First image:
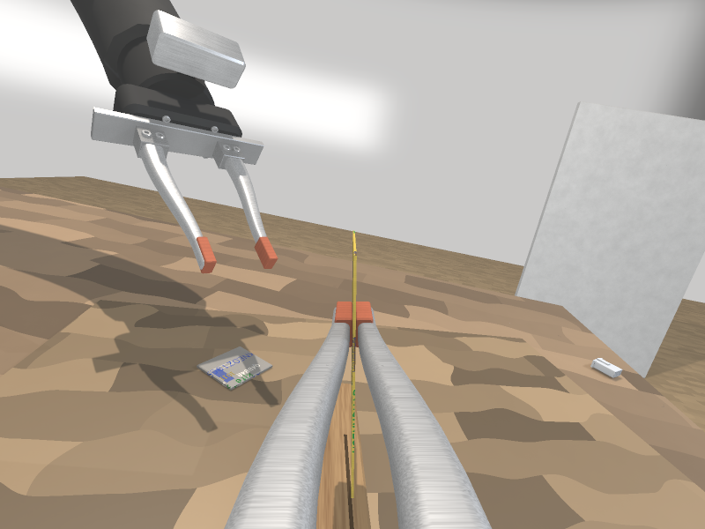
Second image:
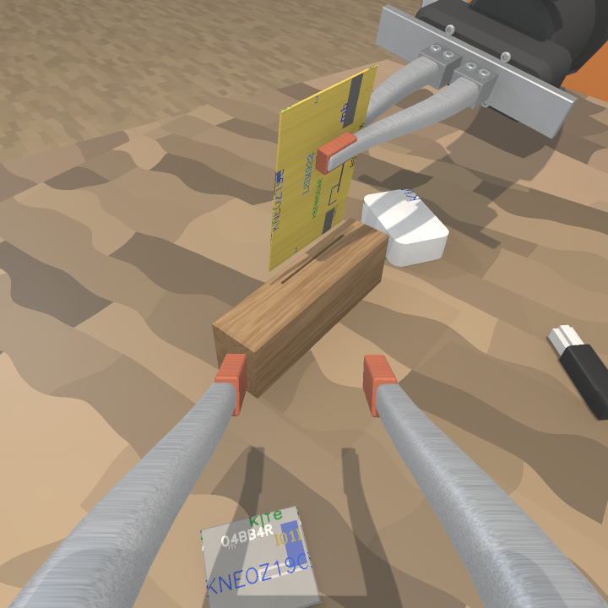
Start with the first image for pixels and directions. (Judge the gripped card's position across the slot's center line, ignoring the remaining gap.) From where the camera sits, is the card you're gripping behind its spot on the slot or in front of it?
Behind
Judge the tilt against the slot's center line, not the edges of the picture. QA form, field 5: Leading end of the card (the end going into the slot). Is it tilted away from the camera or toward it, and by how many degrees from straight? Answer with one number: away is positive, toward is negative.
-2°
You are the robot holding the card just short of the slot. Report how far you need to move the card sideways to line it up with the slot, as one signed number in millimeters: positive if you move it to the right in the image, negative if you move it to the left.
+2 mm
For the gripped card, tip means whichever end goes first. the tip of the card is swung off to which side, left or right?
right
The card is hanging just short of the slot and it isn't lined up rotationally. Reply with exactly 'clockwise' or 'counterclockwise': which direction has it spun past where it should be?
clockwise
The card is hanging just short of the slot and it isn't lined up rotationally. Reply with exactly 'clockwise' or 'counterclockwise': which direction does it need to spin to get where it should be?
counterclockwise
